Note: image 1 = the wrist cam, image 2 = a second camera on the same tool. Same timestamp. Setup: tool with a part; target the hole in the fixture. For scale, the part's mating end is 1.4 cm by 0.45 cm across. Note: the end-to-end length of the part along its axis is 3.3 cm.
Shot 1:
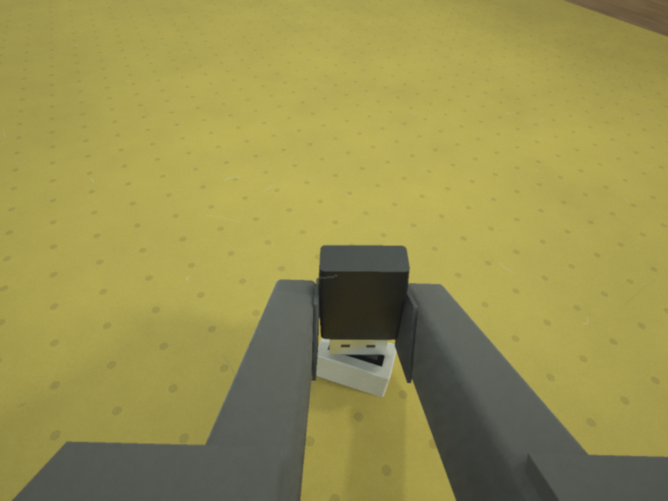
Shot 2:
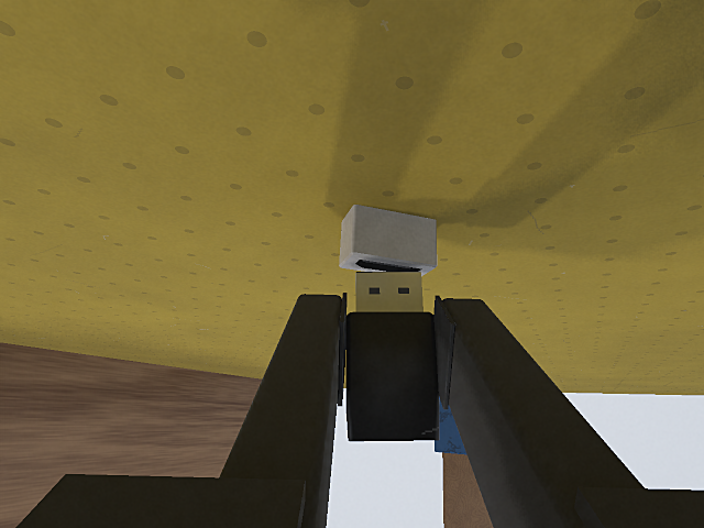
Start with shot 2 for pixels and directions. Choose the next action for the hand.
Swing the part's back end 3° to the left, pivoting on its tip. Roll it 17° clockwise, as seen from its back end. Then push it straight in.
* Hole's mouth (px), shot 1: (357, 349)
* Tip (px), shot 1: (357, 346)
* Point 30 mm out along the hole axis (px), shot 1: (371, 275)
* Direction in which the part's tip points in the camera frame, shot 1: [0.01, 0.70, 0.71]
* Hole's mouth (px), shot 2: (387, 267)
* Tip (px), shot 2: (387, 274)
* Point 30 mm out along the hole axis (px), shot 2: (383, 412)
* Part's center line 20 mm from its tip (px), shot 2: (390, 368)
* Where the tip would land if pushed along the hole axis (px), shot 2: (387, 267)
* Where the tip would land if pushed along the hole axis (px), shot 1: (356, 349)
